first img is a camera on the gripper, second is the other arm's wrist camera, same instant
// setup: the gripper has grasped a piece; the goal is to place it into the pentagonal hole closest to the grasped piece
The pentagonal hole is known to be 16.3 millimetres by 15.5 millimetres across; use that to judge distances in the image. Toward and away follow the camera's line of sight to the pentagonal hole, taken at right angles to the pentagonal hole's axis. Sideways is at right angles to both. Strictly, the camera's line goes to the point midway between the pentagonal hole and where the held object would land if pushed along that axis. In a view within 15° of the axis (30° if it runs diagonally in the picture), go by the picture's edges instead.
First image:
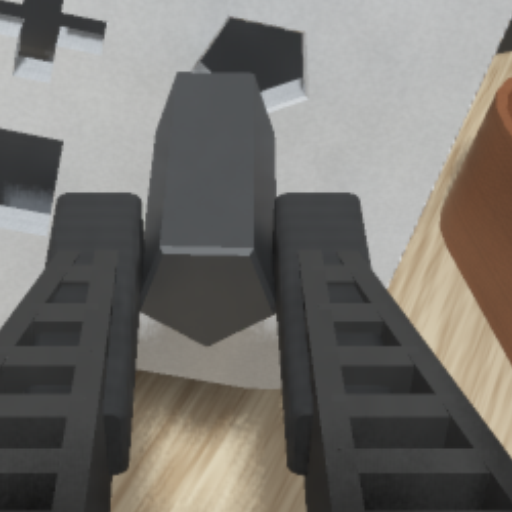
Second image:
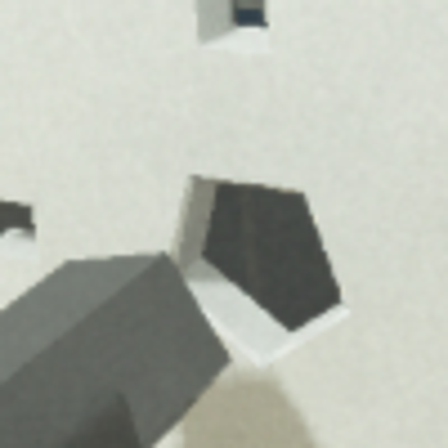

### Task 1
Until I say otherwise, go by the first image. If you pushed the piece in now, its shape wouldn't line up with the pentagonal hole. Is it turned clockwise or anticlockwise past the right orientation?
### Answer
It's turned anticlockwise past it.
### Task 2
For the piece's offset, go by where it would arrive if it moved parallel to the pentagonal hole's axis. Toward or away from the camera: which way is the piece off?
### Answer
Away from the camera
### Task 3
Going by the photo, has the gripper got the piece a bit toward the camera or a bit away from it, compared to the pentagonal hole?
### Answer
A bit away from the camera, 1.0 mm.
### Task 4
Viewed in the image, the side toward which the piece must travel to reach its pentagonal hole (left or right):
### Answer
Right
